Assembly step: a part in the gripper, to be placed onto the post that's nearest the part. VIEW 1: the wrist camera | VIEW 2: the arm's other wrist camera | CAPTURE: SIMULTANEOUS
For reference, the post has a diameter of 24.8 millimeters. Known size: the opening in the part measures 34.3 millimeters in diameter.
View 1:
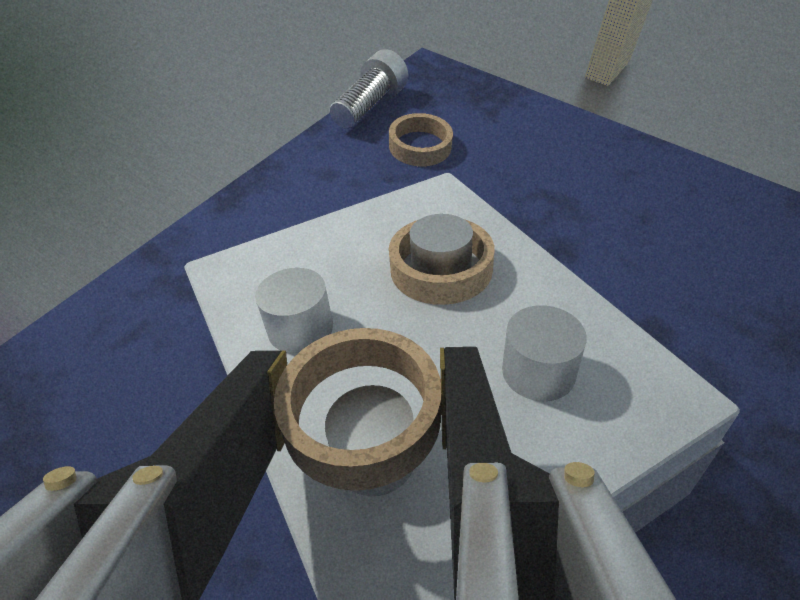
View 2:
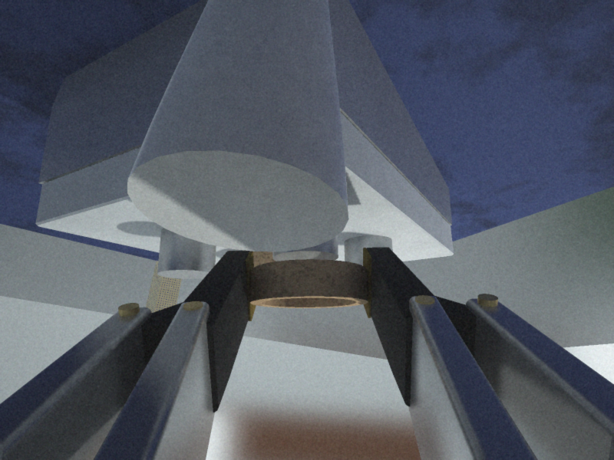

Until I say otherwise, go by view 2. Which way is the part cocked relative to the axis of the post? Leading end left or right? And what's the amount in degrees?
1° right
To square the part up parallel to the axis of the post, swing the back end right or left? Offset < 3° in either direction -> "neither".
neither
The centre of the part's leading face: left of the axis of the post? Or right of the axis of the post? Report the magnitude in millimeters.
1.2 mm right
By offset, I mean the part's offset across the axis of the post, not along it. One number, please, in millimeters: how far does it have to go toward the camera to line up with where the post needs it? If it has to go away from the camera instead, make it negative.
-1.6 mm
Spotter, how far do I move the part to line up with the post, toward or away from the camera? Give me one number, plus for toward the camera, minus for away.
-1.6 mm
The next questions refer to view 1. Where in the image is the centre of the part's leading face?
(362, 415)
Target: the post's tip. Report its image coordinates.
(369, 421)
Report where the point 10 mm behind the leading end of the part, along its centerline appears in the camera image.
(358, 393)
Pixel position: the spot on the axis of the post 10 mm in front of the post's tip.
(365, 400)
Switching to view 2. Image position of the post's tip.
(305, 258)
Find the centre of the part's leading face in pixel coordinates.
(309, 270)
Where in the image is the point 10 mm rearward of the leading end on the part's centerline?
(309, 297)
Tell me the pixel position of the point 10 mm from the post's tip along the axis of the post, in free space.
(306, 284)
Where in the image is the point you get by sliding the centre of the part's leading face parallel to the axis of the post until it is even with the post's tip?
(308, 257)
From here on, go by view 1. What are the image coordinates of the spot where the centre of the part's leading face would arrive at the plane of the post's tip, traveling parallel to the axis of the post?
(364, 426)
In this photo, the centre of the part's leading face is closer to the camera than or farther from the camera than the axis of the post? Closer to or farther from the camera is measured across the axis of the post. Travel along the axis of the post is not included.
closer
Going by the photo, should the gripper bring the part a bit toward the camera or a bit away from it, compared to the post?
A bit away from the camera, 1.3 mm.
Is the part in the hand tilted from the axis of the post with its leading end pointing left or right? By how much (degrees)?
1° left
